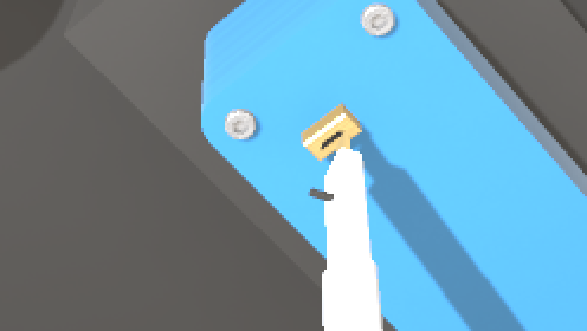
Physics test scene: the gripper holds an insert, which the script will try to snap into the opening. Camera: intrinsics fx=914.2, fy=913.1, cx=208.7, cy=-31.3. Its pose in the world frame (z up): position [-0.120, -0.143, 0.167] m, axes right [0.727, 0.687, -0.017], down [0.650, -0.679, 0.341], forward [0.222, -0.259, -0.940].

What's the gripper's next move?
Tilt the insert's tail end 6° right and 7° closer to the camera, pivoting on its tip. Twist it 30° clockwise, as seen from its tail end. Move the insert 1.2 mm left and 0.5 mm farther from the camera. Then slide it straight in.
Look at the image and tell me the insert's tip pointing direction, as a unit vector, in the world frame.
[-0.05, 0.15, -0.99]
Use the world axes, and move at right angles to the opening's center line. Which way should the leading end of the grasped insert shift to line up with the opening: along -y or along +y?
-y
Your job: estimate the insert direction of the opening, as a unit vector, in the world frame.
[0.00, 0.00, -1.00]
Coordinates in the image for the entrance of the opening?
[332, 139]
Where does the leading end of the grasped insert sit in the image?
[341, 140]
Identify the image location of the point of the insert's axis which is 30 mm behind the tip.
[352, 313]
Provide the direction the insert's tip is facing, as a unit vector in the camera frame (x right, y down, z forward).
[0.09, -0.47, 0.88]
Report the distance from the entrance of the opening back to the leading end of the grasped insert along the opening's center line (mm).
1.7 mm
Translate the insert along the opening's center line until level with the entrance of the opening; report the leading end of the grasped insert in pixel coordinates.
[340, 134]
